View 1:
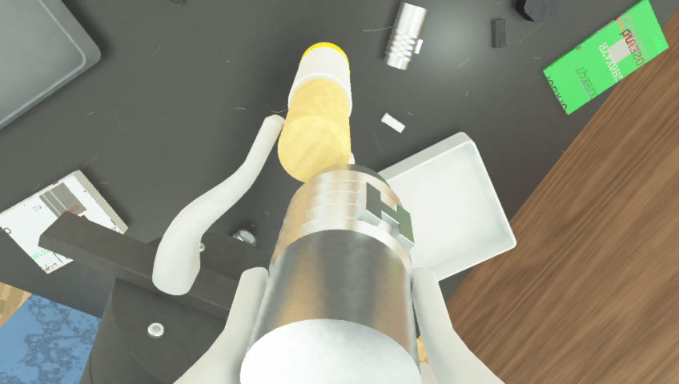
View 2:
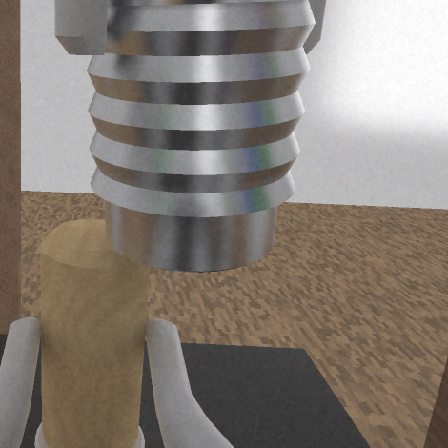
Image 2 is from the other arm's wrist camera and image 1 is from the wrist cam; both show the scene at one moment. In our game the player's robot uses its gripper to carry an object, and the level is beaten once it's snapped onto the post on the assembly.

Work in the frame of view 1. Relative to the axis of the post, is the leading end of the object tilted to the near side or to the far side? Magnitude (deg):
0°
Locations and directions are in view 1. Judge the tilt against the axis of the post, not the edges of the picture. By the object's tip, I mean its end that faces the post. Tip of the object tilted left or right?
Right
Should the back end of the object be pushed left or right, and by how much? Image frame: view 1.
Right, 4°
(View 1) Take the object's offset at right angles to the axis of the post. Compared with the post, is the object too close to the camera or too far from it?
Too far
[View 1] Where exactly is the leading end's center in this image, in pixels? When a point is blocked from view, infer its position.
[347, 207]
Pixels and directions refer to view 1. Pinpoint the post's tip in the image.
[313, 154]
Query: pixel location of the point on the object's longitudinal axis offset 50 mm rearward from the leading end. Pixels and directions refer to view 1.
[333, 356]
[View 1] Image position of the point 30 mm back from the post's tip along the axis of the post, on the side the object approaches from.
[306, 213]
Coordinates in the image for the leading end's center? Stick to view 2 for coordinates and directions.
[187, 235]
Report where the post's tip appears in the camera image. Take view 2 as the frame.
[96, 233]
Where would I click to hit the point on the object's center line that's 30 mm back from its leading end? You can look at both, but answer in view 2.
[196, 26]
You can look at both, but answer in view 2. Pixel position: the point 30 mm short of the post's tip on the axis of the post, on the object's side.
[101, 46]
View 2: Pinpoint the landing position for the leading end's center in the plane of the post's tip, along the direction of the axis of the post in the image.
[185, 255]
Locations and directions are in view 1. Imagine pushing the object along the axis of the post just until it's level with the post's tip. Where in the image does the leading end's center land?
[347, 201]
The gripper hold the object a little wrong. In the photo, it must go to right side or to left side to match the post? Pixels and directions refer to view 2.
Left side
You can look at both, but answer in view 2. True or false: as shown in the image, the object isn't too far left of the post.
True
